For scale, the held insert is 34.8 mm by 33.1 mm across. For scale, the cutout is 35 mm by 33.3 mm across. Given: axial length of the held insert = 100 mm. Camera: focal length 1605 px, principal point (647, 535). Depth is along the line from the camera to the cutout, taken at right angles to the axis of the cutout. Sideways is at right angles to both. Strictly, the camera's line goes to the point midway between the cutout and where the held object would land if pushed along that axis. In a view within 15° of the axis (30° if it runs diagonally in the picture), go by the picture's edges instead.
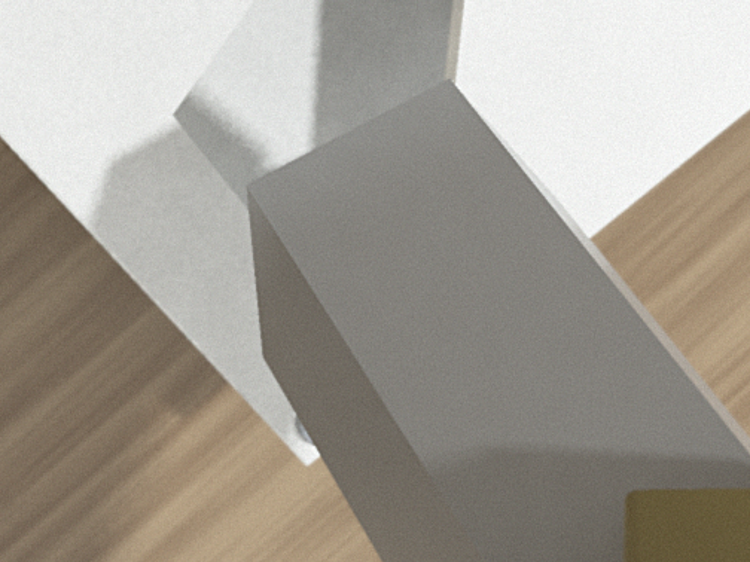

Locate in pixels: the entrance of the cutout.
(335, 102)
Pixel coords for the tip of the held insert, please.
(390, 231)
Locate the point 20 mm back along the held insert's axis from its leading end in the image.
(477, 356)
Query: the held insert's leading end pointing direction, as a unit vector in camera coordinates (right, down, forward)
[-0.49, -0.69, 0.53]
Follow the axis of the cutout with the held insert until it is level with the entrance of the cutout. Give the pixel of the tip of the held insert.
(295, 133)
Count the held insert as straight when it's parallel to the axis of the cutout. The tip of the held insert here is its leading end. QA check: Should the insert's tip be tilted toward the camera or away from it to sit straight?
The tip should be tilted 5° away from the camera.
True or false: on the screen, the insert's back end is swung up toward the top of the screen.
False
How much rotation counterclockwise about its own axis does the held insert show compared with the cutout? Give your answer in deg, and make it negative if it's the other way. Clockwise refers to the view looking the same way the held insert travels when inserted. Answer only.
-26
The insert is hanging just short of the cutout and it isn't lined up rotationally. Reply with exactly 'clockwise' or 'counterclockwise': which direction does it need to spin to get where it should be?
counterclockwise
